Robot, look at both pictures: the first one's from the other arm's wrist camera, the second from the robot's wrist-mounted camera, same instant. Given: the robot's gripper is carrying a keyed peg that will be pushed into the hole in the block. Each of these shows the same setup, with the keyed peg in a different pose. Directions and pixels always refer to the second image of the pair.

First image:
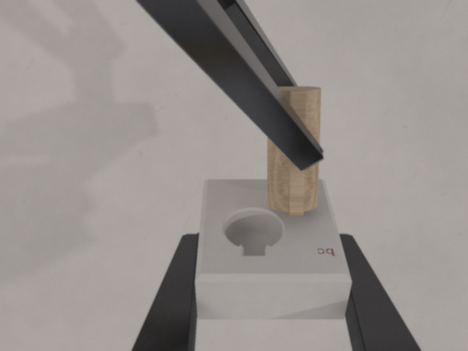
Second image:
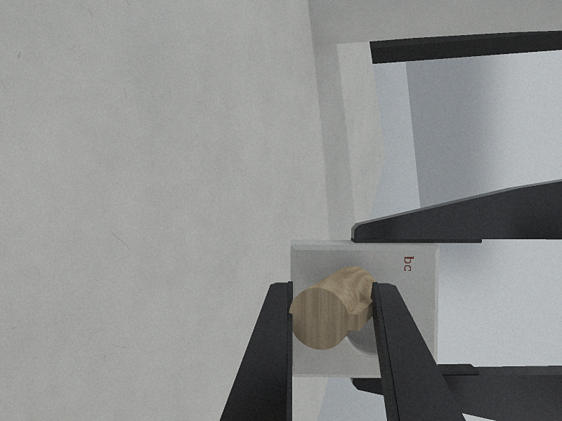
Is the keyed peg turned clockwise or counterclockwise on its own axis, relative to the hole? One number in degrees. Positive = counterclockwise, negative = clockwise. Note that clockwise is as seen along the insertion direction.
0
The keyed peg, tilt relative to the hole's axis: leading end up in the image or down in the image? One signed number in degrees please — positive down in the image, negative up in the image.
-1
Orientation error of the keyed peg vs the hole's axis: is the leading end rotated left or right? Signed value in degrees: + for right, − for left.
+20
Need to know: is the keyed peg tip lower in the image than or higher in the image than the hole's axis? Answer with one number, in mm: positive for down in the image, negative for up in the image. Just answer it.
-11.3
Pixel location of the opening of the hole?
(374, 327)
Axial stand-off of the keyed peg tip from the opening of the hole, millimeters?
3.2 mm

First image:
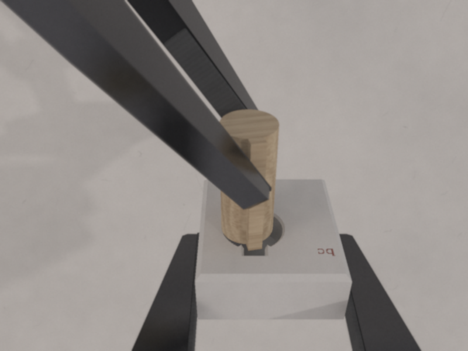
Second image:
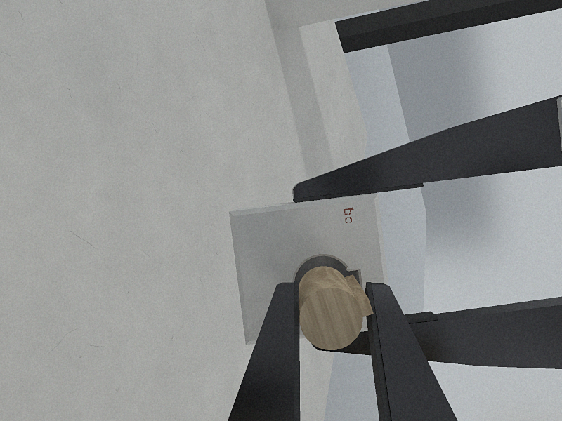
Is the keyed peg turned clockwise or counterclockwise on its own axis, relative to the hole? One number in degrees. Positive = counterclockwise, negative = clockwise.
+12
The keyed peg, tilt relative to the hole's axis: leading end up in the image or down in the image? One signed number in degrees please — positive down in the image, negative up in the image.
0
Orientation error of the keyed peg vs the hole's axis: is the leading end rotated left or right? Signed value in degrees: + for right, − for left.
0
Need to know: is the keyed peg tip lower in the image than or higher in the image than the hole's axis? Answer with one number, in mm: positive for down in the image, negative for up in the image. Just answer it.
+1.8
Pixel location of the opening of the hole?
(323, 284)
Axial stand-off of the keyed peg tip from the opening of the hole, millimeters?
0.3 mm
